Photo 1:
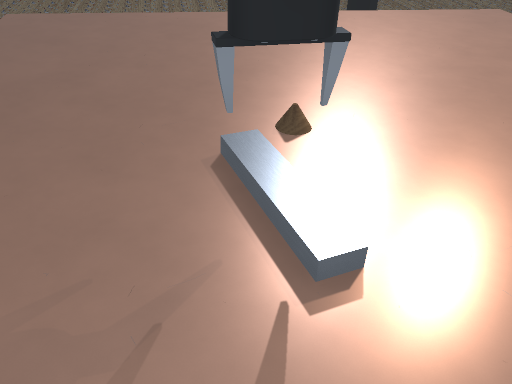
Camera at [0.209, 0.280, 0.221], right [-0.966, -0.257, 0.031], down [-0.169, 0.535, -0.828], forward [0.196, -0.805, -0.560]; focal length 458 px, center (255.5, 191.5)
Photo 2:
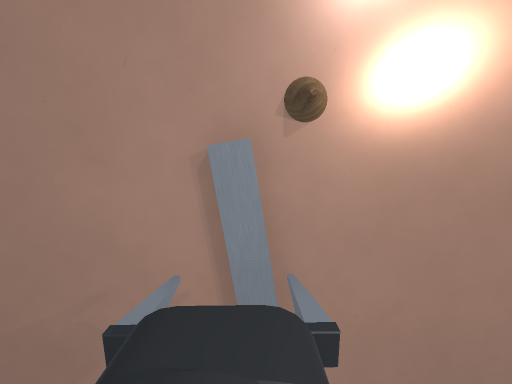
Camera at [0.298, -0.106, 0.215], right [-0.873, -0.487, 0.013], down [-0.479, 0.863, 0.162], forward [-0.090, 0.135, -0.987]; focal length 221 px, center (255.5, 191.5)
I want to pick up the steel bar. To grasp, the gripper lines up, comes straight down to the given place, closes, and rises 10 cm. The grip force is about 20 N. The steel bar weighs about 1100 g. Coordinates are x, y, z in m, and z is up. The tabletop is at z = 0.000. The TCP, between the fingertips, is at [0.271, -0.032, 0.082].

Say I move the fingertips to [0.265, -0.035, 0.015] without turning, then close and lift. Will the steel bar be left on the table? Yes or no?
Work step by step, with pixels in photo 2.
Open fingertips: [210, 239] and [283, 238]
Their height above the table: 0.015 m
Way in: clear.
The fingers overlap it by 0.004 m from their tips.
Width at the pads: 0.039 m
Once gripped, the pads press on it about 10° from head-on.
Weight: about 1100 g
Center of mass: [247, 240], 0.003 m horizontally from the middle of where it's gripped
The pads can hold that.
Answer: No

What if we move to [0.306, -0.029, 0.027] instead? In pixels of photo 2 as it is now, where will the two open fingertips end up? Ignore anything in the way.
[163, 228] and [241, 228]

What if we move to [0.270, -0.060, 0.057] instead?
[209, 229] and [302, 228]

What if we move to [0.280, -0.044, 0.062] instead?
[185, 243] and [280, 242]

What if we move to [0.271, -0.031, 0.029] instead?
[199, 245] and [277, 245]
